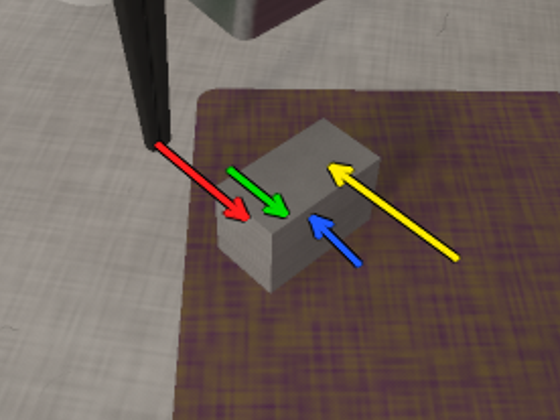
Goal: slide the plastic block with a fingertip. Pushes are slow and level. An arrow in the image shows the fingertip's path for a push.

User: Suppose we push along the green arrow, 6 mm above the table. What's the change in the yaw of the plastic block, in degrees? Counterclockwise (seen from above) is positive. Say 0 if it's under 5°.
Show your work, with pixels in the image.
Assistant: The push goes from (230, 170) to (284, 213).
In the image, it goes mostly right.
The center of mass is at (297, 203). Projected to the push's height, it's at (296, 223).
The push's line passes through the center of mass.
Pushing right, through the center of mass, slides it with almost no turn.
Answer: 0
